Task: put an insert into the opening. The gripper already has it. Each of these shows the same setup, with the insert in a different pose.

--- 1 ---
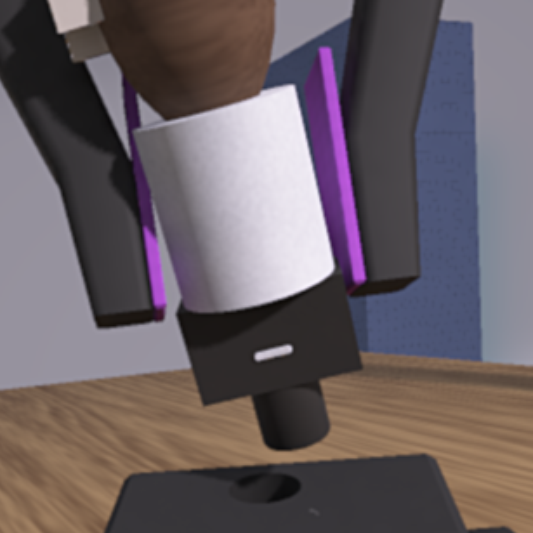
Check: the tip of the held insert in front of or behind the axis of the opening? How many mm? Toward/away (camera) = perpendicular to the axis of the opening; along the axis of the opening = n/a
1.0 mm behind
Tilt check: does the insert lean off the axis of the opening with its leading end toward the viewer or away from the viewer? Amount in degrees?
3 deg away
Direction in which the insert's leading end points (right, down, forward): [0.26, 0.89, 0.37]

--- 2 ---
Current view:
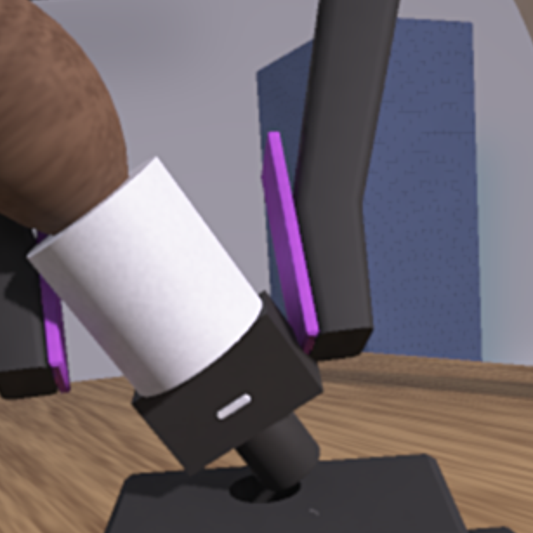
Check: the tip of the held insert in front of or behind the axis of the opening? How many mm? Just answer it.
0.3 mm behind
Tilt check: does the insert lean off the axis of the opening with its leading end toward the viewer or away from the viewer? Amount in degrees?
5 deg away
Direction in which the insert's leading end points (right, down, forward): [0.58, 0.74, 0.33]

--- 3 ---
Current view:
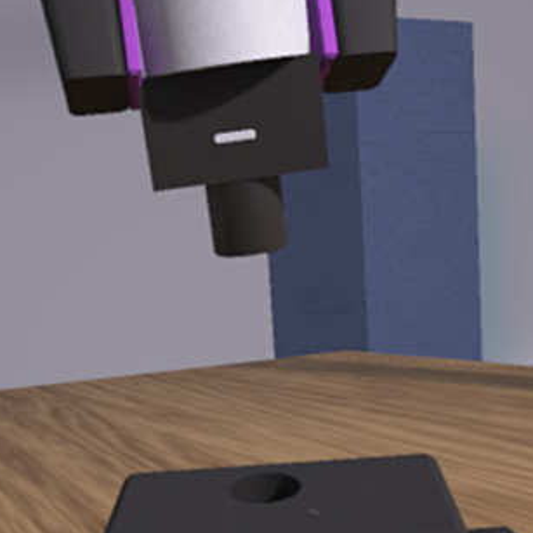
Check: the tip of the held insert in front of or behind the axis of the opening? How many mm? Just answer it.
1.3 mm behind
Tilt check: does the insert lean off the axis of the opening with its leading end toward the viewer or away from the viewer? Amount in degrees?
0 deg
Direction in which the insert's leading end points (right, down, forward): [0.14, 0.93, 0.33]

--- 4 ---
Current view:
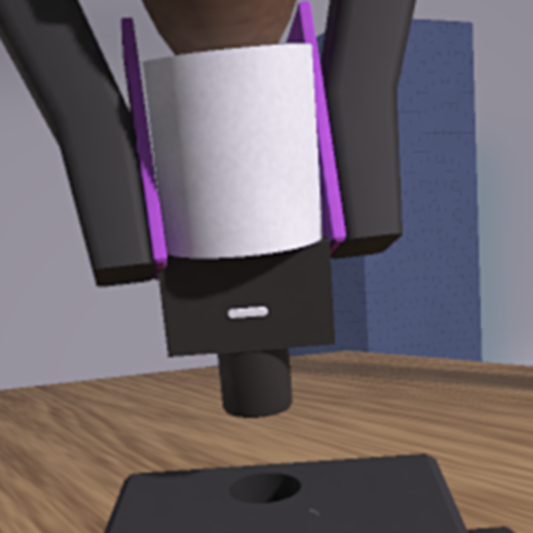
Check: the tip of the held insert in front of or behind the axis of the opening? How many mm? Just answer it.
0.0 mm
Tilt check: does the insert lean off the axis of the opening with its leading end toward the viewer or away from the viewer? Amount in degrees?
0 deg
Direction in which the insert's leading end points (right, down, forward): [0.09, 0.94, 0.34]

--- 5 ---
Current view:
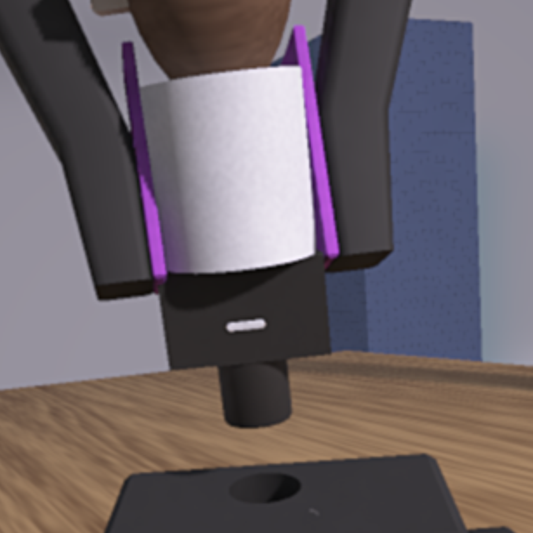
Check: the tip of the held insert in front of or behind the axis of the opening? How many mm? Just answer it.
2.1 mm behind
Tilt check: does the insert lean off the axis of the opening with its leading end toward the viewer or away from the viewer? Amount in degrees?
2 deg toward
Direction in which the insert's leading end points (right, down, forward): [0.12, 0.94, 0.31]

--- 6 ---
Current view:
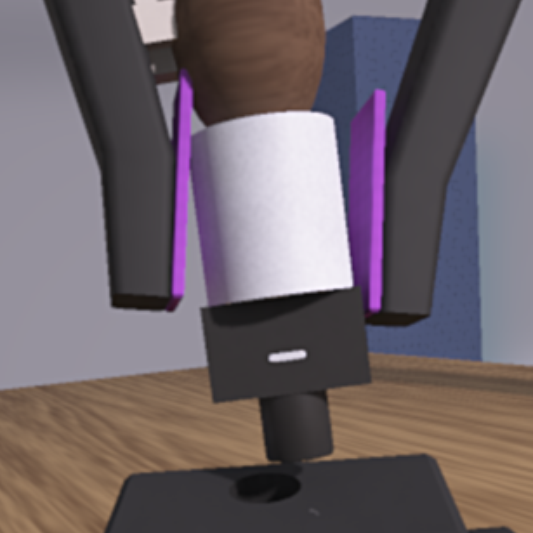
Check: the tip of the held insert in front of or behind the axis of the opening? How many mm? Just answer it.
1.0 mm behind
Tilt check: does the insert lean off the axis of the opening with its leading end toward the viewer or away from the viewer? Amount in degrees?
15 deg toward
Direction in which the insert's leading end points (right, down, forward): [0.13, 0.99, 0.09]

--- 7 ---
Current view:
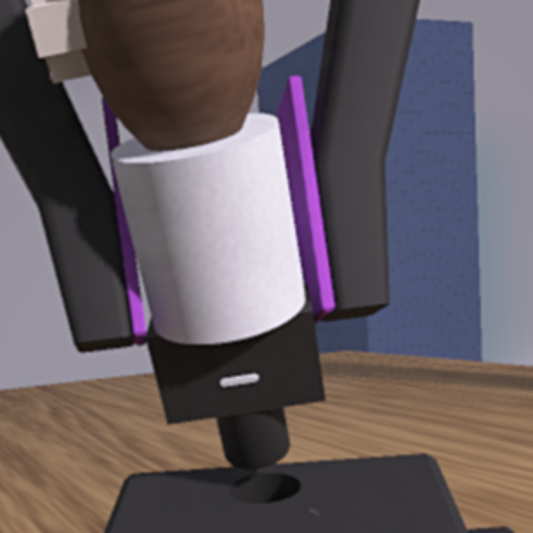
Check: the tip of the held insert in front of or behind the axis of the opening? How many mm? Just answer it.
3.0 mm behind
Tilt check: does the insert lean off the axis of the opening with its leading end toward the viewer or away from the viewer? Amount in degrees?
10 deg away
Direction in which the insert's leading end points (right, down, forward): [0.19, 0.85, 0.49]
